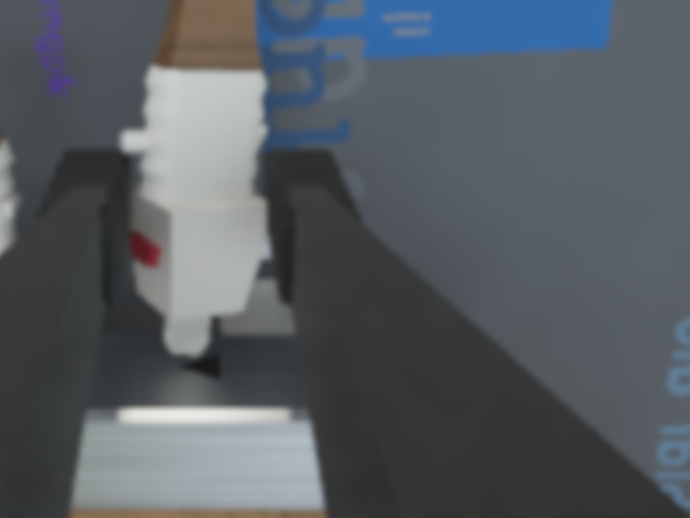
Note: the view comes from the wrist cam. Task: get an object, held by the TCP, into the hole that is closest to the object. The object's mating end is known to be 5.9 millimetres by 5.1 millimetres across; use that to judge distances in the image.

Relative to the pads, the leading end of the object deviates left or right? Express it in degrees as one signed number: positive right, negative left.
-4

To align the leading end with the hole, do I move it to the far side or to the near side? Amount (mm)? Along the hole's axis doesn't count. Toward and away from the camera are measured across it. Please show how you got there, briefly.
Leading end at (185, 350), hole at (205, 366)
Gap along the axis ≈ 1.7 mm
Pushed straight in, it lands at (185, 361)
Its miss has a component of 4.9 px to the far side
Scale that way ≈ 3.97 px/mm
Offset = 4.9 / 3.97 = 1.2 mm
So: 1.2 mm to the near side

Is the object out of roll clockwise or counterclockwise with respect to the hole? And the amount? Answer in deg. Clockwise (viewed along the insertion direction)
Hard to tell from this view: probably between 4° counterclockwise and 39° counterclockwise. I'd look again from closer, or from another side.

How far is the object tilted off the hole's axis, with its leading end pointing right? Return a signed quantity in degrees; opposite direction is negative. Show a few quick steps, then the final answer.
Leading end at (185, 350)
30 mm back along its center line: (202, 138)
If it were straight, that would be at (184, 145)
The difference has a component of 17.7 px right
At about 7.72 px/mm, that's 17.7 / 7.72 = 2.3 mm
Its back end leans asin(2.3 / 30) = 4° that way, so its leading end points left
So: -4

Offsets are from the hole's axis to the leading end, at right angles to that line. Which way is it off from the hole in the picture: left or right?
Left

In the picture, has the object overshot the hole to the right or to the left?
It has overshot to the left.

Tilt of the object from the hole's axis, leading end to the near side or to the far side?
Near side

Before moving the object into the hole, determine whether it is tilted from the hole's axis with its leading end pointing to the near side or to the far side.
Near side
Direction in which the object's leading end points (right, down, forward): [-0.08, 0.98, 0.20]
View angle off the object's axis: 66°
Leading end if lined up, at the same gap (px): (205, 355)
